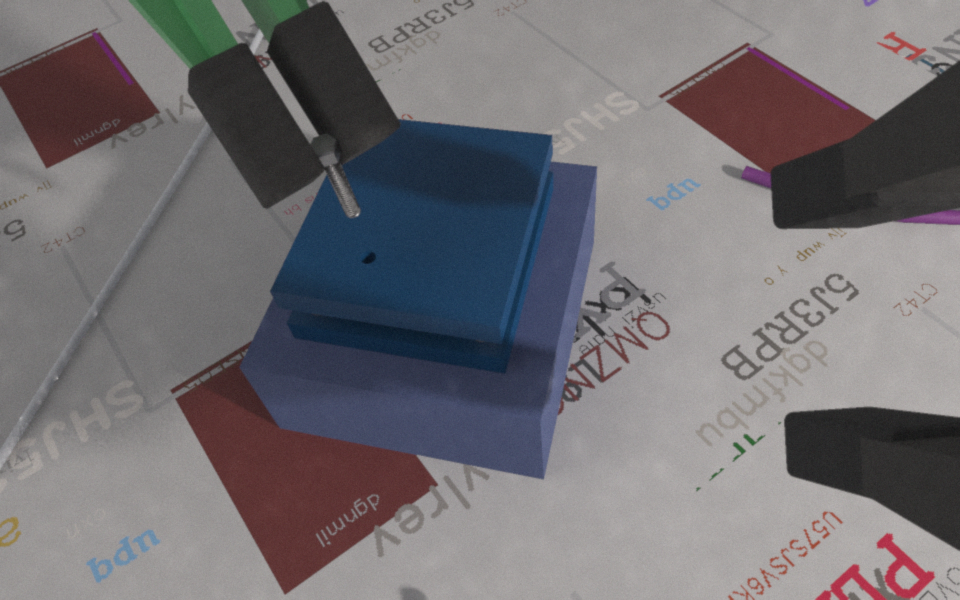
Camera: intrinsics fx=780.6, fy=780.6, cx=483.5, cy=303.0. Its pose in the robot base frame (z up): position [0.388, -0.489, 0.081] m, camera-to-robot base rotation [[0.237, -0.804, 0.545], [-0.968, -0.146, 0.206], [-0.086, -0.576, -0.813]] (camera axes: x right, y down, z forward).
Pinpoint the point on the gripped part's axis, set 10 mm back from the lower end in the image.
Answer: [337, 178]

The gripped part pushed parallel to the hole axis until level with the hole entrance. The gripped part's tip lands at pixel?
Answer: [368, 257]

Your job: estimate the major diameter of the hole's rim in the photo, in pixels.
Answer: 16

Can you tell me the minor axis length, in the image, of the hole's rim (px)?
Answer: 12

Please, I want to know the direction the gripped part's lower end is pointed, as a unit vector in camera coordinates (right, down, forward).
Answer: [0.12, 0.49, 0.87]

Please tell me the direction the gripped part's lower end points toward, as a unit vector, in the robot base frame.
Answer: [0.11, -0.01, -0.99]

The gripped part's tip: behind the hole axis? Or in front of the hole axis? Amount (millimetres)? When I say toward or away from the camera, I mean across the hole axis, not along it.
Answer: 0.1 mm in front

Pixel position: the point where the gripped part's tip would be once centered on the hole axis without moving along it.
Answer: [352, 211]

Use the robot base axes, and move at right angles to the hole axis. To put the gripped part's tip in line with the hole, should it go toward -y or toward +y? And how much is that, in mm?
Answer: 0.0 mm

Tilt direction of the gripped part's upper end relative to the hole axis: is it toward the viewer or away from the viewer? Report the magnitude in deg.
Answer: 5.0° toward

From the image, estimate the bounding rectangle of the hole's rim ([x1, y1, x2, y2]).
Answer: [360, 251, 376, 263]

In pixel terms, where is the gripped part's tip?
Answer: [352, 211]

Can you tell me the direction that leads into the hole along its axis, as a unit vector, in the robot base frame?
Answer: [0.00, 0.00, -1.00]

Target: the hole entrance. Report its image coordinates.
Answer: [368, 257]

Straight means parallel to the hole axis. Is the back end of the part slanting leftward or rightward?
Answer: It slants leftward.
